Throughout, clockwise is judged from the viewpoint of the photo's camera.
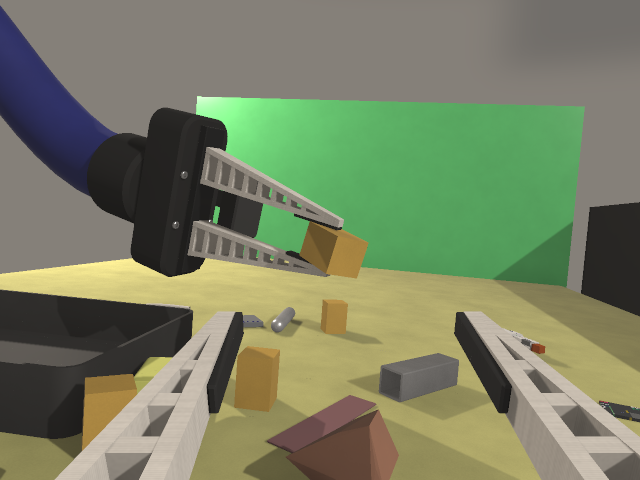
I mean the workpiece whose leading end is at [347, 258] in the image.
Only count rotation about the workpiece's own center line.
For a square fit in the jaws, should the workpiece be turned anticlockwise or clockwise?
Anticlockwise
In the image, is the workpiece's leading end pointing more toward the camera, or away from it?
Toward
